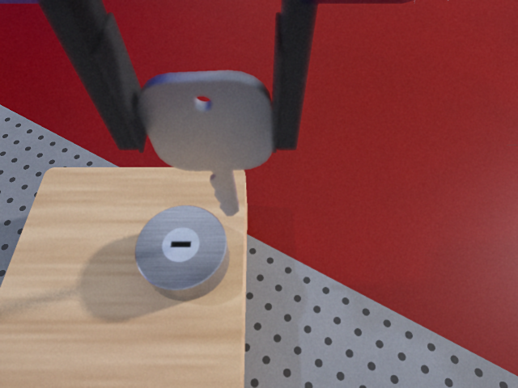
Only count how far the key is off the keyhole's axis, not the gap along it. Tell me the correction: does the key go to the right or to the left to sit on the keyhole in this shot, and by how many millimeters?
To the left, 18.0 millimeters
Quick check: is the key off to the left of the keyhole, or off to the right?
It's off to the right.
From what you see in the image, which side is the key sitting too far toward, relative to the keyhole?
The right
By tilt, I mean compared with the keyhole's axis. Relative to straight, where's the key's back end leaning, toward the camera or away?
It's leaning away from the camera.
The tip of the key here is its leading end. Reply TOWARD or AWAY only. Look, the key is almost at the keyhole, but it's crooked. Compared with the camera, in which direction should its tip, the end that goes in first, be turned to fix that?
AWAY
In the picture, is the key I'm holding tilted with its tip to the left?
No
